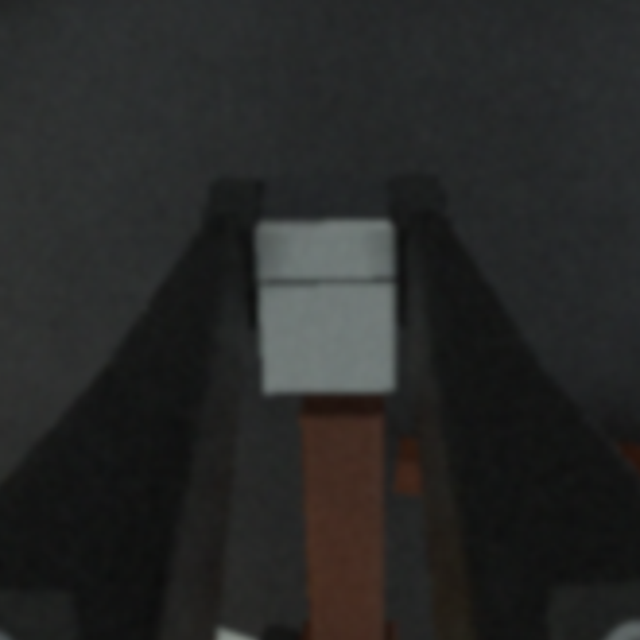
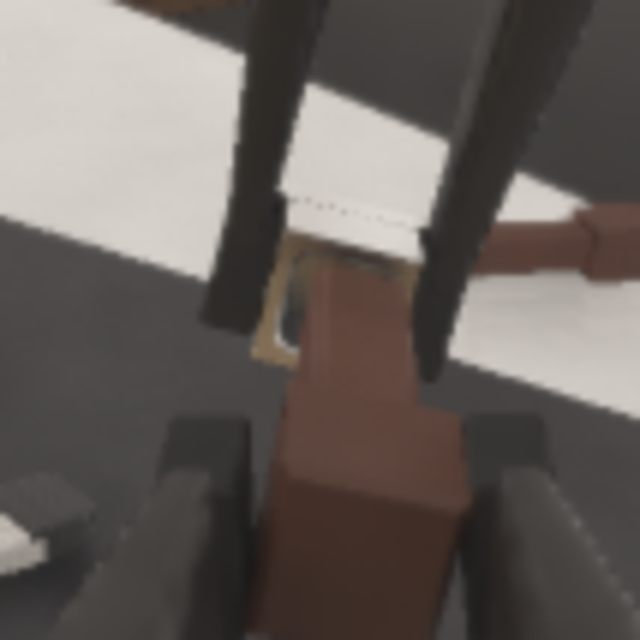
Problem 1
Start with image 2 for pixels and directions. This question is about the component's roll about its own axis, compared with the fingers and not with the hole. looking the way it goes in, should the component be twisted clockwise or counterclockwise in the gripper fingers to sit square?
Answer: counterclockwise
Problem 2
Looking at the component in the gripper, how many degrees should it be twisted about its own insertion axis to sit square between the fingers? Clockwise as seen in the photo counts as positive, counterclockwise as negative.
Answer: -14°
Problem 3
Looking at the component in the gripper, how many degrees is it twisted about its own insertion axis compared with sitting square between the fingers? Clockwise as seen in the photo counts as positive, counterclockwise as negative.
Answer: 14°
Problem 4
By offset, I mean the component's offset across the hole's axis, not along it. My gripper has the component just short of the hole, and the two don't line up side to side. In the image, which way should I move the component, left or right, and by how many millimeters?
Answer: Left, 2 mm
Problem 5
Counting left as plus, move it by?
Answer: 2 mm
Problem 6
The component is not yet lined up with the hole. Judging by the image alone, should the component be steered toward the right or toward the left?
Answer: Toward the left
